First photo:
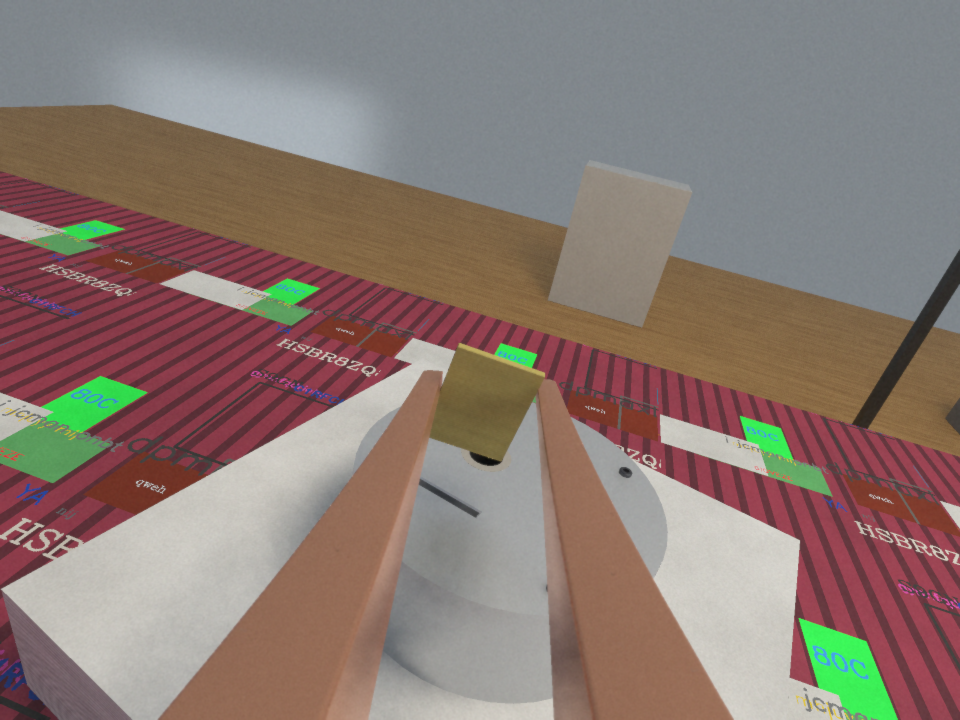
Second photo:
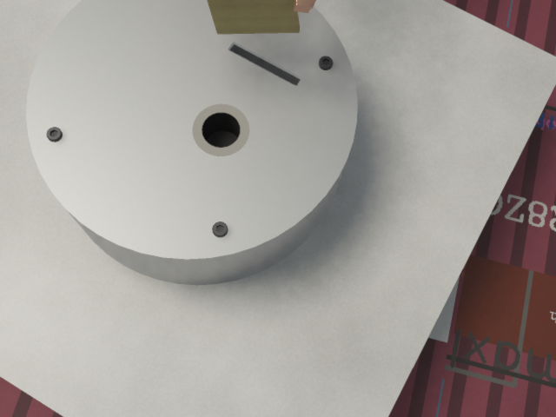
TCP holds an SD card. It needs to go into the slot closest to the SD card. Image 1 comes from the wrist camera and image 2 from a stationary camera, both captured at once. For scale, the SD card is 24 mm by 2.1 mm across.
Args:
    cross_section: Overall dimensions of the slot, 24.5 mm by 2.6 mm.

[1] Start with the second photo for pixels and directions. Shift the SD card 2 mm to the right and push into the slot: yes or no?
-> No. Tilt the SD card's top 8.3 degrees to the right and 5.1 degrees nearer to the camera, pivoting on its leading end. Turn it 26.9 degrees clockwise, as seen from its top. Then make that move, and slide it straight in.
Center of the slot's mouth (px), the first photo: (443, 494)
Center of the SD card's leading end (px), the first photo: (462, 446)
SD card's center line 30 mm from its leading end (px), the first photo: (499, 365)
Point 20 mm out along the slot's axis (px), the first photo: (455, 441)
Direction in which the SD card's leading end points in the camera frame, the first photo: [-0.34, 0.78, 0.52]
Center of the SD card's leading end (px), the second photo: (258, 31)
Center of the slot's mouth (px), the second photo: (265, 63)
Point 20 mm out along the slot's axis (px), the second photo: (266, 28)
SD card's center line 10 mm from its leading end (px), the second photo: (253, 8)
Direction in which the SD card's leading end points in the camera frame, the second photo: [0.11, 0.39, 0.92]
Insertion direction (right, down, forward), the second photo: [-0.04, 0.31, 0.95]
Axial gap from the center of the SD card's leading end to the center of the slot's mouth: 19 mm
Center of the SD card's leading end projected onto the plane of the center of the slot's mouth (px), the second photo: (257, 63)
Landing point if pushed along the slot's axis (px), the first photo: (451, 495)
